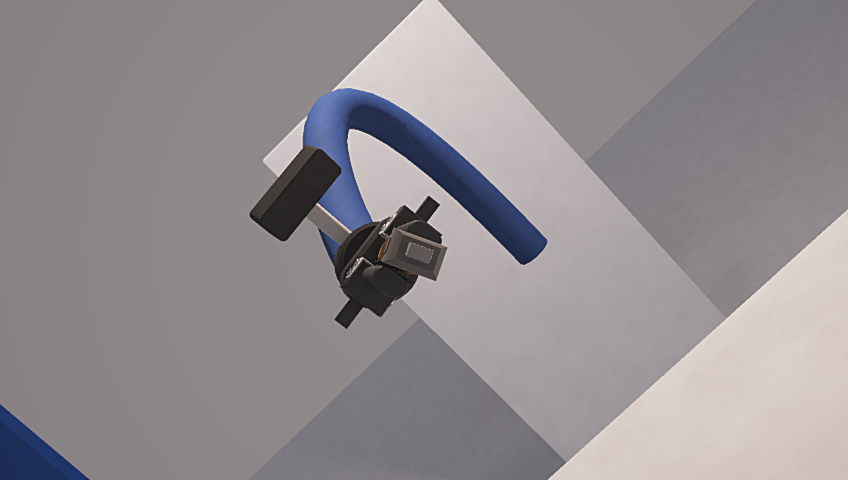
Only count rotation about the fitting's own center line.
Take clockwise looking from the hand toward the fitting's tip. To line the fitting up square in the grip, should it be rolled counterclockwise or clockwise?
Counterclockwise

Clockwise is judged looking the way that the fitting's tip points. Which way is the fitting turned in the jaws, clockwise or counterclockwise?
Clockwise

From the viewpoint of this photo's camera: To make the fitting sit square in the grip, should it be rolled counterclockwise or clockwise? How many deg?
Clockwise, 18°
